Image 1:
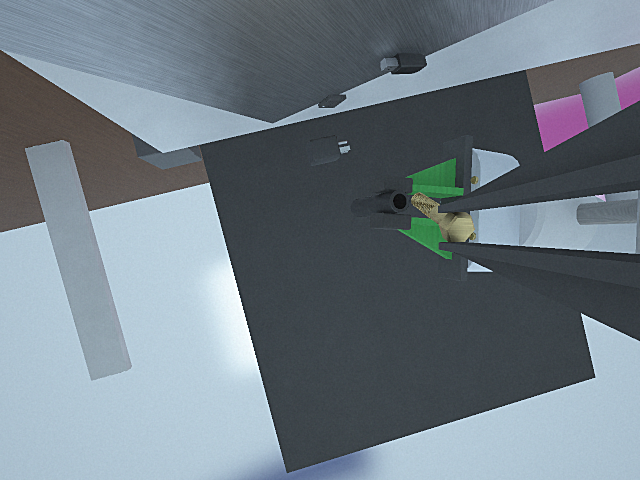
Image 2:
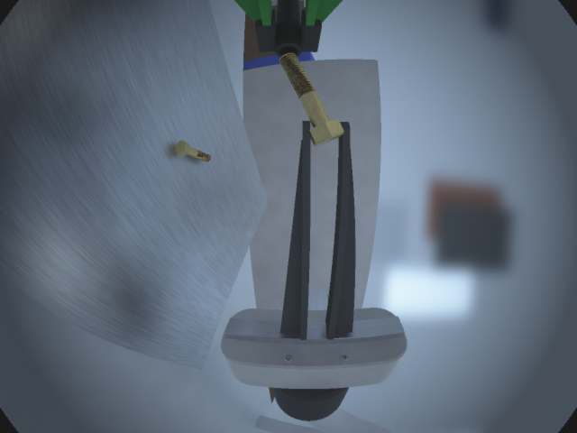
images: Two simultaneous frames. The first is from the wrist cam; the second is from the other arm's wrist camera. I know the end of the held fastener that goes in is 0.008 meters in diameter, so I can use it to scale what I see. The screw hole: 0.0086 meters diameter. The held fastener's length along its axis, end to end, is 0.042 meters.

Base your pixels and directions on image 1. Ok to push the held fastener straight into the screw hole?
No. Tilt the held fastener's rear end 21.7 degrees toward the top of the picture and 11.8 degrees away from the viewer, pivoting on its tip. Move the held fastener 5.6 mm toward the viewer. Then slide it straight in.
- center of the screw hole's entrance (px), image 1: [399, 201]
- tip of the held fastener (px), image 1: [417, 199]
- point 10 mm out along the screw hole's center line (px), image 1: [410, 199]
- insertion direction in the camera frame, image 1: [-0.33, -0.02, 0.94]
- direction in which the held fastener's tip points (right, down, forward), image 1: [-0.18, -0.41, 0.89]
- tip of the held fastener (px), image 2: [287, 57]
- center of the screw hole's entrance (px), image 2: [288, 51]
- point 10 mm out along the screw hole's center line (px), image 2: [288, 67]
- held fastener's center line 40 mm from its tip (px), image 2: [326, 134]
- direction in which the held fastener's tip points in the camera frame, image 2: [-0.40, -0.90, -0.15]
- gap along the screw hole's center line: 8.5 mm
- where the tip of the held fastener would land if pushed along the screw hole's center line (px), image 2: [287, 44]
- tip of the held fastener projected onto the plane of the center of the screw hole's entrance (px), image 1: [408, 200]

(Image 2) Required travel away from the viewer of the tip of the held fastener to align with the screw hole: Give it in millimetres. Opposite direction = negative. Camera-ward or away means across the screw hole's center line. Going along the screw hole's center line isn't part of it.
5.5

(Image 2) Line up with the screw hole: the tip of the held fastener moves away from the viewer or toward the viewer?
away

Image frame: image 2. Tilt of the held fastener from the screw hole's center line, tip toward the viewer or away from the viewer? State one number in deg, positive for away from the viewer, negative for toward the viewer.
-6.8

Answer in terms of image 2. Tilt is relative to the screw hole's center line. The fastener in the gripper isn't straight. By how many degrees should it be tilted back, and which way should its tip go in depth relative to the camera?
6.8°, tip away from the camera
